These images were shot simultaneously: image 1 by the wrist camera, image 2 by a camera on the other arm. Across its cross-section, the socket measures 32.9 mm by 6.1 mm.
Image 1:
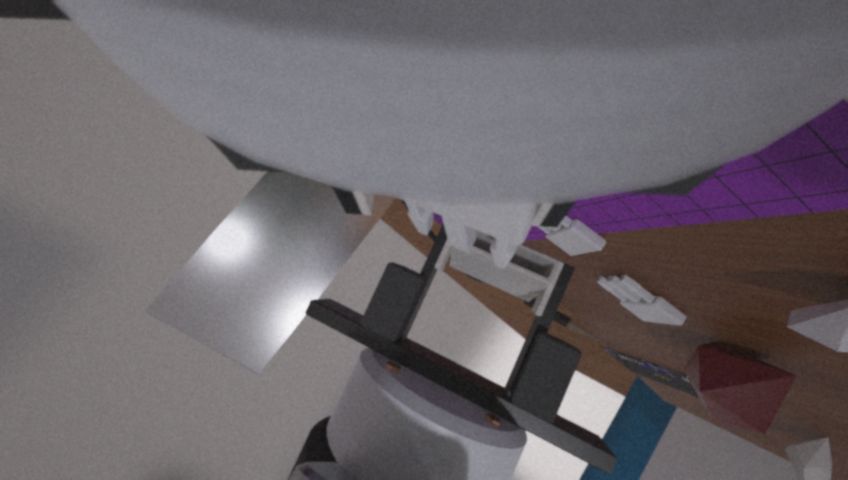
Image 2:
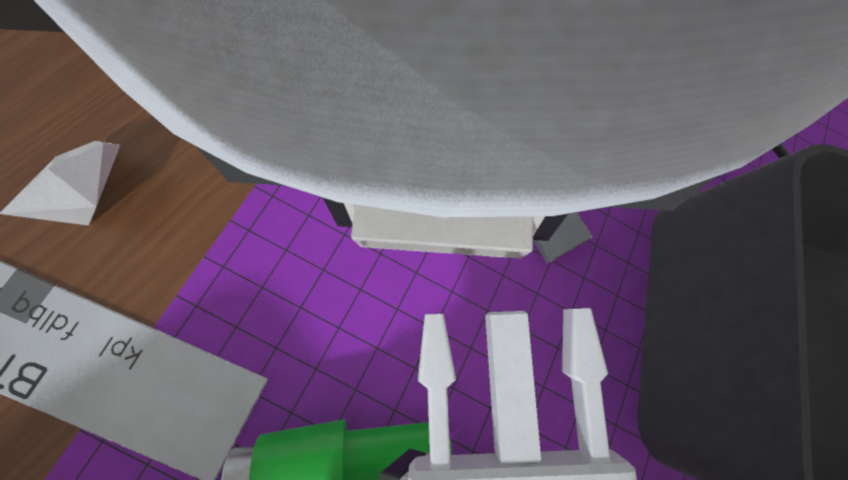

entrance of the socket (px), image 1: [504, 250]
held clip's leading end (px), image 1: [462, 242]
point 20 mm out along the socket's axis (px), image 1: [515, 229]
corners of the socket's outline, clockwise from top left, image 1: [462, 223], [555, 262], [548, 279], [455, 238]
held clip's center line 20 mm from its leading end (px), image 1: [458, 213]
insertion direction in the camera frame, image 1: [0.06, 0.32, 0.94]
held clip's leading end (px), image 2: [505, 311]
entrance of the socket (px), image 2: [440, 249]
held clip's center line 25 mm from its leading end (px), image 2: [517, 465]
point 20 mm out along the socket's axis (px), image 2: [433, 349]
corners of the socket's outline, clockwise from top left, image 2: [358, 240], [524, 252], [517, 257], [364, 246]
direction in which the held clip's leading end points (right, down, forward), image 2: [-0.04, -0.98, 0.20]
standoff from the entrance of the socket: 12 mm
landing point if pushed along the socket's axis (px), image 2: [507, 247]
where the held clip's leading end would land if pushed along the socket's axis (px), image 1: [461, 253]

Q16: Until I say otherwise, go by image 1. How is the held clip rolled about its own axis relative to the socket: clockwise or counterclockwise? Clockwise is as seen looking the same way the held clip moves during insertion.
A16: clockwise

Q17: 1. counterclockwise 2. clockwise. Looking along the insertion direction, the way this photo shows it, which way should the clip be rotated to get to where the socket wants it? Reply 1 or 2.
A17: 1

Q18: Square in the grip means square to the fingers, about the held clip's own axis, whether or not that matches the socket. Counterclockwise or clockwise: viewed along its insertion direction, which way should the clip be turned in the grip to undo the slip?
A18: It should be turned counterclockwise in the grip.

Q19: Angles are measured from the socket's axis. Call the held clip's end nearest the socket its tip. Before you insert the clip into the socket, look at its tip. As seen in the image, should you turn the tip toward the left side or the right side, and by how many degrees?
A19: The left side, 7 degrees

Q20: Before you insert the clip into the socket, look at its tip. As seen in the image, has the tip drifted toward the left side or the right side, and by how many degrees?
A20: The right side, 7 degrees

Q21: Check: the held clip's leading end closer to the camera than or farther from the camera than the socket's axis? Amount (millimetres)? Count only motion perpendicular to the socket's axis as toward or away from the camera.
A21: closer, 6 mm

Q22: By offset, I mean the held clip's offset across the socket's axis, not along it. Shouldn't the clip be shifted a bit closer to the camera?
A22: No

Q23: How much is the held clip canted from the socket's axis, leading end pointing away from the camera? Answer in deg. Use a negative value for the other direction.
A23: -1

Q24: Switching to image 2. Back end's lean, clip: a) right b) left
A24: a

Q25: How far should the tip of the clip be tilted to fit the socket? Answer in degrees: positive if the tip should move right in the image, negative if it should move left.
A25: +7°
